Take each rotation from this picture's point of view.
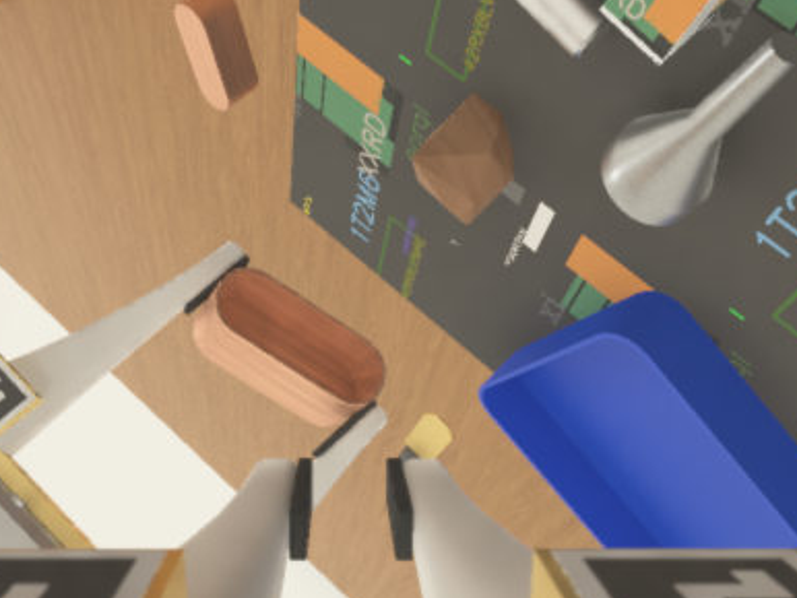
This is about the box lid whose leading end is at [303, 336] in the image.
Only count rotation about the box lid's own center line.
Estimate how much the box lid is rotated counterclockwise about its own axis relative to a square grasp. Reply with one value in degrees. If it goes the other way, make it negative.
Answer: +18
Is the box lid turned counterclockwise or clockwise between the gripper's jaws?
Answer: counterclockwise
